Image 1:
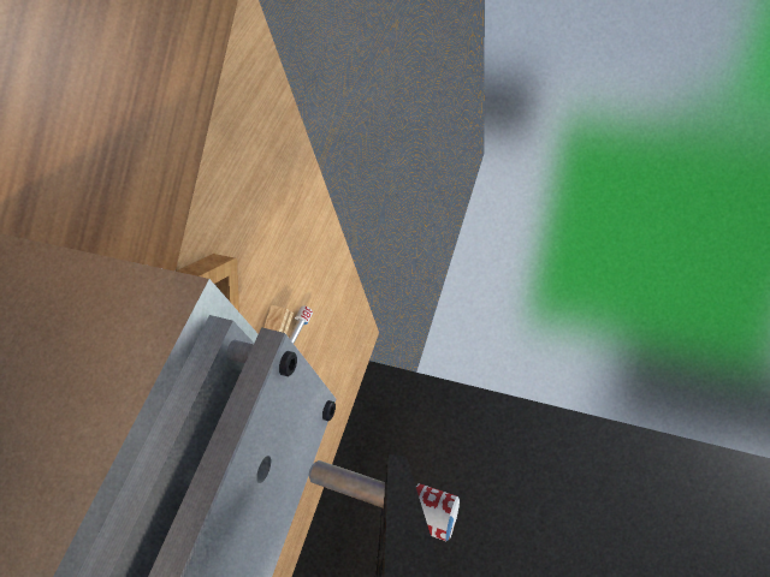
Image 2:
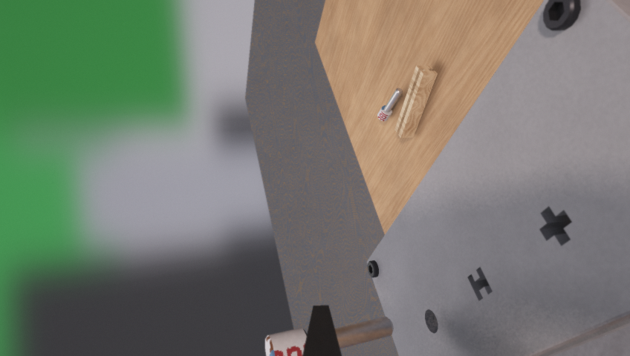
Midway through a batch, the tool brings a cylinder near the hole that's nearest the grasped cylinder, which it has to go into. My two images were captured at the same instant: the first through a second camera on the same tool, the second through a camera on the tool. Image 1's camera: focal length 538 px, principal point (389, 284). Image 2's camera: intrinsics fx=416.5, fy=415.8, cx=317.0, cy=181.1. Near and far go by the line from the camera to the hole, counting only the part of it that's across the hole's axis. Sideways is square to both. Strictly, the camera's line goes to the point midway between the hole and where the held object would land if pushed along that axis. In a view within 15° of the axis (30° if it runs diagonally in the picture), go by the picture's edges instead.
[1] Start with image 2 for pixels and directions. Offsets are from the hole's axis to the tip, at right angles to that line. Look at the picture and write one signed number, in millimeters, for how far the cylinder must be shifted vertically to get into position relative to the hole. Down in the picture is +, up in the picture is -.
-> +1.2 mm
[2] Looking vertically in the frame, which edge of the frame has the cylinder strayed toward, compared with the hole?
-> The top edge
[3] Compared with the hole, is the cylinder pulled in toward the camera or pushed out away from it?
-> Pushed out
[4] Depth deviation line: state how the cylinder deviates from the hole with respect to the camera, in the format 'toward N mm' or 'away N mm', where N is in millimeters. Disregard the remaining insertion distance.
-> away 3.6 mm
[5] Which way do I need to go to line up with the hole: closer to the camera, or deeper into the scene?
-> Closer to the camera.
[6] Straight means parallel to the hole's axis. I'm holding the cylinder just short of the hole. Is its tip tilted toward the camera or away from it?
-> Away from the camera.
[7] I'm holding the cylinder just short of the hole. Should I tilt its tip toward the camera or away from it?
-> Toward the camera.
